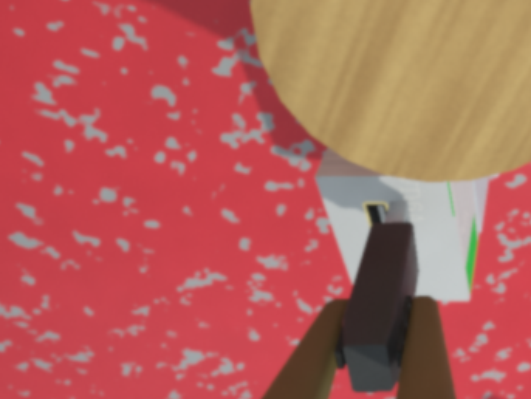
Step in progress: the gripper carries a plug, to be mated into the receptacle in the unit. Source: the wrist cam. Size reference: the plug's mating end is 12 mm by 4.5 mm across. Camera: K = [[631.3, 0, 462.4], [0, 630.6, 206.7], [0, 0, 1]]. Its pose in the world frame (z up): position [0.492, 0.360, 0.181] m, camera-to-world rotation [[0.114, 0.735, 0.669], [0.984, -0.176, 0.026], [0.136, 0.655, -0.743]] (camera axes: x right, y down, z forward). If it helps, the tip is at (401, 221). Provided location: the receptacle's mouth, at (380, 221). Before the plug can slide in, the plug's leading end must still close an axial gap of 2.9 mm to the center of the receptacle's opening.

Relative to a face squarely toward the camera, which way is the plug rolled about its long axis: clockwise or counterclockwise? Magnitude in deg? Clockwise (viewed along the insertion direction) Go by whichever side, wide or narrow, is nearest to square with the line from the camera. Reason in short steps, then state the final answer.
Across its tip, its midline runs from (392, 221) to (410, 220)
Square to the camera, that would run from (392, 219) to (410, 223)
So it's rolled about 17° counterclockwise
=> Counterclockwise, 17°

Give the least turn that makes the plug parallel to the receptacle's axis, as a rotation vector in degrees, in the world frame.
[6, 12, 3]

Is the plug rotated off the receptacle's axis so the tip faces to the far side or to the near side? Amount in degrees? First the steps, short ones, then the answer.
If it were straight, the plug would be seen about 46° from end-on
It's seen about 32° from end-on
Its back end leans 46 - 32 = 14° to the near side, so its tip points to the far side
=> Far side, 14°

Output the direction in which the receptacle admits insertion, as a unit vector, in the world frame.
[0.00, 0.26, -0.97]

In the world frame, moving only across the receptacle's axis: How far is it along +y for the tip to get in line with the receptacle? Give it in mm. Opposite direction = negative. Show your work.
Move right ≈ -5.1 mm, along [0.38, 0.89, 0.24]
Move to the far side ≈ 5.5 mm, along [0.92, -0.37, -0.10]
y: -5.1 × 0.89 + 5.5 × -0.37 = -6.6 mm
=> -6.6

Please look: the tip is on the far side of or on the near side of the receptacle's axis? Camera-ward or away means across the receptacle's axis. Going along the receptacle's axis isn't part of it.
Near side

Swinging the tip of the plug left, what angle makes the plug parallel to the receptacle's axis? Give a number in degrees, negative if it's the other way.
-1

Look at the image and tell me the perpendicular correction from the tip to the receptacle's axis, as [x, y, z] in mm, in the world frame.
[3.1, -6.6, -1.8]

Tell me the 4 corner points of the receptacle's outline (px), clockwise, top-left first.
(365, 203), (384, 203), (394, 239), (375, 238)

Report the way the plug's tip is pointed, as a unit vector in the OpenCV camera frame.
[0.03, -0.50, 0.86]

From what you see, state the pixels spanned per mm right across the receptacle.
3.9

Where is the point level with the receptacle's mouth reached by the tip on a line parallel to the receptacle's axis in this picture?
(403, 213)
